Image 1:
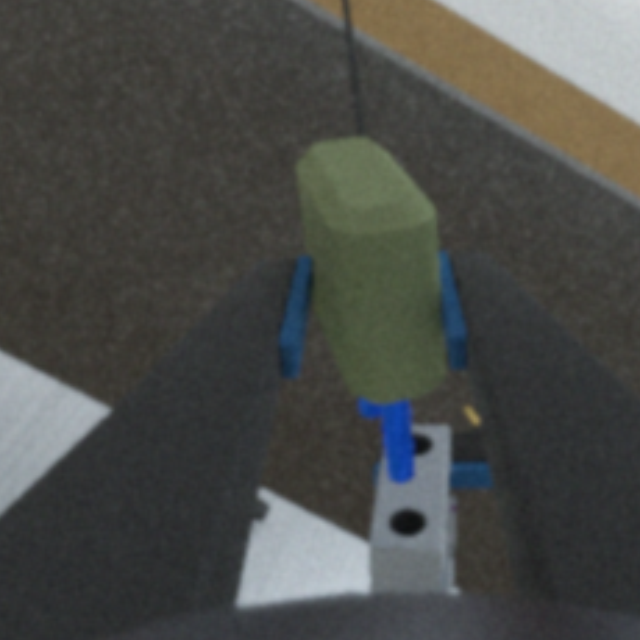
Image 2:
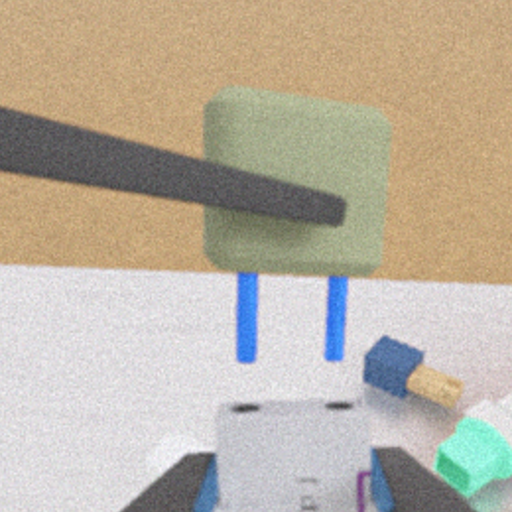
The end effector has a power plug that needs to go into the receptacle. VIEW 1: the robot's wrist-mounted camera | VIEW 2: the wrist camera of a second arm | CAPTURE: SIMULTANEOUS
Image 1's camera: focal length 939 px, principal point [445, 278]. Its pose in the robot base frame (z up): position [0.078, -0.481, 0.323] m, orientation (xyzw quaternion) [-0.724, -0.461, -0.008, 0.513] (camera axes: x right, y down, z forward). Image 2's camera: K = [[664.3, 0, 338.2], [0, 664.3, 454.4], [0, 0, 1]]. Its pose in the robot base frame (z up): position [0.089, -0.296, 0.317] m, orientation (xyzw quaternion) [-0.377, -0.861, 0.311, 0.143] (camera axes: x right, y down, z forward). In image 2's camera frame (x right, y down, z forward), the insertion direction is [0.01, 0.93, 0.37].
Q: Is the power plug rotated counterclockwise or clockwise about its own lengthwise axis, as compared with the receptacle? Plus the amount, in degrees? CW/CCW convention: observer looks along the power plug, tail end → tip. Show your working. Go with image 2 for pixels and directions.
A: Across its tip, its midline runs from [235, 362] to [342, 361]
Matched to the receptacle, that would run from [234, 359] to [347, 364]
So it's rolled about 20° counterclockwise
Answer: 20 deg counterclockwise
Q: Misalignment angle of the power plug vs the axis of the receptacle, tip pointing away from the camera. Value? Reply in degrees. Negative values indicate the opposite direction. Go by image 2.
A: -4
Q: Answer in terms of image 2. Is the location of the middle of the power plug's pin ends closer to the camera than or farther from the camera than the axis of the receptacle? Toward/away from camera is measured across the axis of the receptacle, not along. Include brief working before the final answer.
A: Image 2: tip at [291, 362], receptacle at [292, 407]
Image 1: tip at [386, 443], receptacle at [412, 481]
Let g be the gap along the axis, d the offset away from image 2's camera, and s the offset to the right in image 2
s ≈ 0.0 mm
In image 2 it looks 9.2 mm out along the axis: 0.95 g + 0.3 d = 9.2
In image 1 it looks -4.2 mm across the axis (right is positive): -1.0 d + 0.07 s = -4.2
Solving: g = 8.4 mm, d = 4.2 mm
Answer: Farther
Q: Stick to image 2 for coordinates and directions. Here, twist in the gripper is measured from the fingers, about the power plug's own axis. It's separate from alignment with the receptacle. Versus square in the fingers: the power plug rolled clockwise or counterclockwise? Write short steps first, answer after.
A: Across its tip, its midline runs from [235, 362] to [342, 361]
Square in the fingers, that would run from [233, 360] to [346, 363]
So it's rolled about 14° counterclockwise
Answer: Counterclockwise
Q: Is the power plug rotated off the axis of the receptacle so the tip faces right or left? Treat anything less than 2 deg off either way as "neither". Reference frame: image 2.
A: Left
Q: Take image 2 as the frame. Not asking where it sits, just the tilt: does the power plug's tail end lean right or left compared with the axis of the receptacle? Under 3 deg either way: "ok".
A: Right
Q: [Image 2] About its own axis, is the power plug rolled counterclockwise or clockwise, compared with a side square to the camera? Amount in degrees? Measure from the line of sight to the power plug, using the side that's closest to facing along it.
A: 21 deg counterclockwise
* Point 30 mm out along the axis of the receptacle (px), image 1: [410, 335]
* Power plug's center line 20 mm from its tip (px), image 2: [294, 260]
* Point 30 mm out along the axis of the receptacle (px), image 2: [287, 253]
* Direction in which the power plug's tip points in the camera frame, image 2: [-0.06, 0.95, 0.30]
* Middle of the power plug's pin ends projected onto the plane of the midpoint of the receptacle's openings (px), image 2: [292, 401]
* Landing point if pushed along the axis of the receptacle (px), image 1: [387, 480]
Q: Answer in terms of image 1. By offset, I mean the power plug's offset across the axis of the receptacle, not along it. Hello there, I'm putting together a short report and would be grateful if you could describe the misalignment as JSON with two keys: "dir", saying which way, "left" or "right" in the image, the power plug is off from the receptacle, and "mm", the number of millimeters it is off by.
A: {"dir": "left", "mm": 4.1}
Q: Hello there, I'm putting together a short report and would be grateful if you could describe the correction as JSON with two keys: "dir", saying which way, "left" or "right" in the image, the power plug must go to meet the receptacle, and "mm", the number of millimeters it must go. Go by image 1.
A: {"dir": "right", "mm": 4.1}
